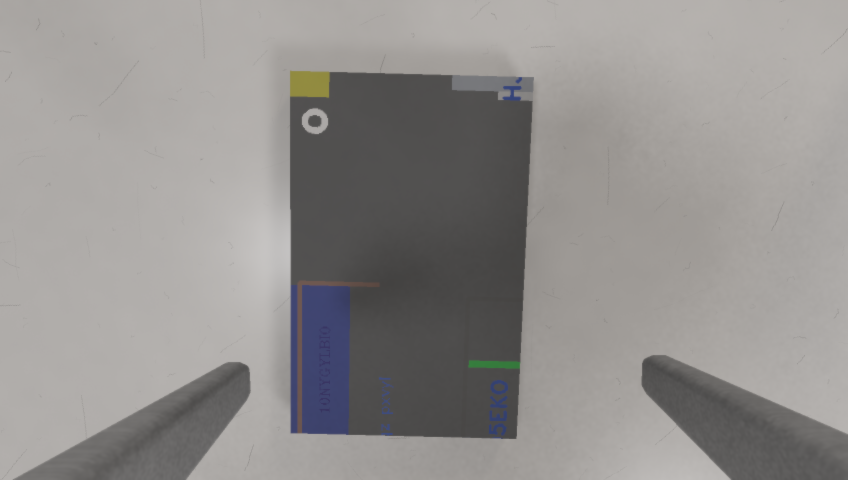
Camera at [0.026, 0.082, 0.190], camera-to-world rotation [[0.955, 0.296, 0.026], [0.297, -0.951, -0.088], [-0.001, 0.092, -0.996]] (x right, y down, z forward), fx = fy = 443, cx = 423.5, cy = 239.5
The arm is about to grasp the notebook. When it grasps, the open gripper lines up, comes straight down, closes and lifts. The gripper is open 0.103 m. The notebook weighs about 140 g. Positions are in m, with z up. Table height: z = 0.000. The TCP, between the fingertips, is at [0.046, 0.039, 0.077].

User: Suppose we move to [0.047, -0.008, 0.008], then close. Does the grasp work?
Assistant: Yes
